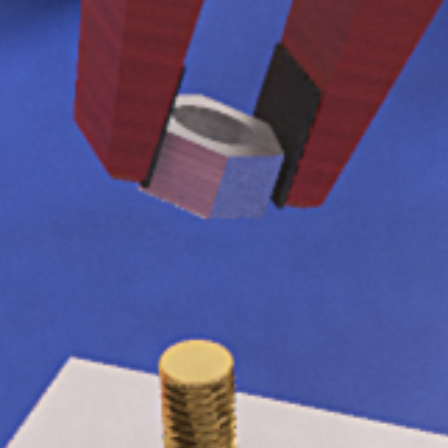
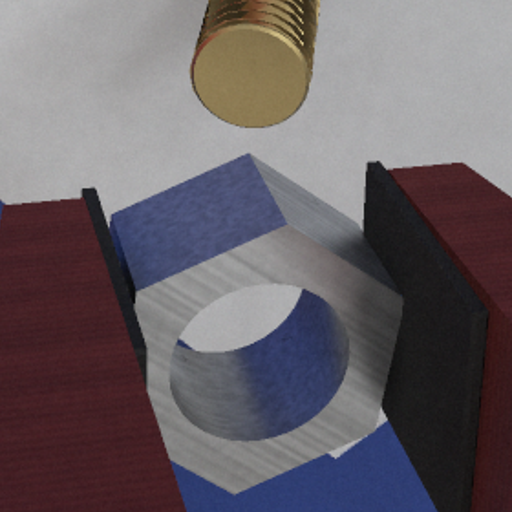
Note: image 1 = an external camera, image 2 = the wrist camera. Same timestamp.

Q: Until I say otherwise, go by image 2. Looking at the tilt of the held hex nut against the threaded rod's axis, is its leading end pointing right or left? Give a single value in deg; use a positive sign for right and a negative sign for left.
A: -20
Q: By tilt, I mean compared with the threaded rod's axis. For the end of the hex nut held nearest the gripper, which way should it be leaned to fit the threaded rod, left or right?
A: left
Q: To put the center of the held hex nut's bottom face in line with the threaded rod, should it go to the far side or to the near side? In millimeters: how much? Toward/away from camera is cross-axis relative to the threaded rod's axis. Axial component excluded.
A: far side, 0.6 mm
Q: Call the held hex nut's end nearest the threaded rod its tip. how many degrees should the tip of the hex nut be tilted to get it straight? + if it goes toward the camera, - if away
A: +7°
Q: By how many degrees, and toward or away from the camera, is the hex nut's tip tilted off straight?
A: 7 degrees, away from the camera.
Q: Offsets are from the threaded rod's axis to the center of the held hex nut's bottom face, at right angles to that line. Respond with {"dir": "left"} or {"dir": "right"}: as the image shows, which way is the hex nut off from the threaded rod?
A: {"dir": "right"}
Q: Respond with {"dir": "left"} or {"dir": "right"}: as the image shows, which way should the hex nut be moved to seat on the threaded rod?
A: {"dir": "left"}
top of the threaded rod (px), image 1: (196, 361)
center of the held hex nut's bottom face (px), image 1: (194, 187)
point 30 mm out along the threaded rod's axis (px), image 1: (188, 198)
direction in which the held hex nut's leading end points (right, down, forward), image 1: [-0.34, 0.83, 0.44]
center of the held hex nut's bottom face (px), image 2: (223, 280)
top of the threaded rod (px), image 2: (249, 78)
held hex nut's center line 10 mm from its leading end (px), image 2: (259, 362)
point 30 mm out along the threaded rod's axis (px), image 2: (210, 272)
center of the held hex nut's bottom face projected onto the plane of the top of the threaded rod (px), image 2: (261, 76)
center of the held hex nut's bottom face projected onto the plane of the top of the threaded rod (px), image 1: (202, 357)
